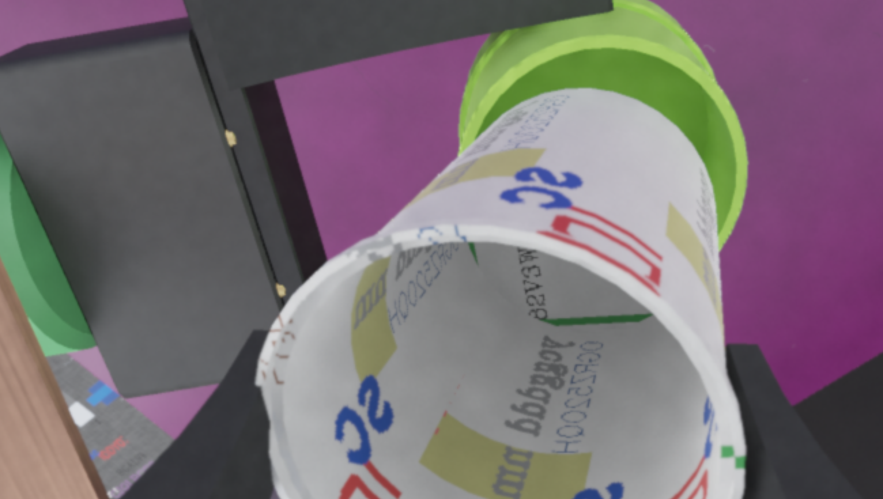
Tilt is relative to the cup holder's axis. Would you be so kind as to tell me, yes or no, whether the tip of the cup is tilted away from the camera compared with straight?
Yes

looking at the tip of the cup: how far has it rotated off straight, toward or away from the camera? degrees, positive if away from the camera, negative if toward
+4°

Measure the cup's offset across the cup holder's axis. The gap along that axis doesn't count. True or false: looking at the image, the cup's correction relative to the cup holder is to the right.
True

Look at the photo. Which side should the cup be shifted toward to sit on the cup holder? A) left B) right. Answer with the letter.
B

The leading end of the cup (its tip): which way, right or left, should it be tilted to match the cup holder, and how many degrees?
Left, 11°

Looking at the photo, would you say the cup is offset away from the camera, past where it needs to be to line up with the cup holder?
Yes

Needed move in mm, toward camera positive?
3 mm

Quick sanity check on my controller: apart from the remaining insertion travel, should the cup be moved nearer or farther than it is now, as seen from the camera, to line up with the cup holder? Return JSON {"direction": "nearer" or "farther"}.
{"direction": "nearer"}
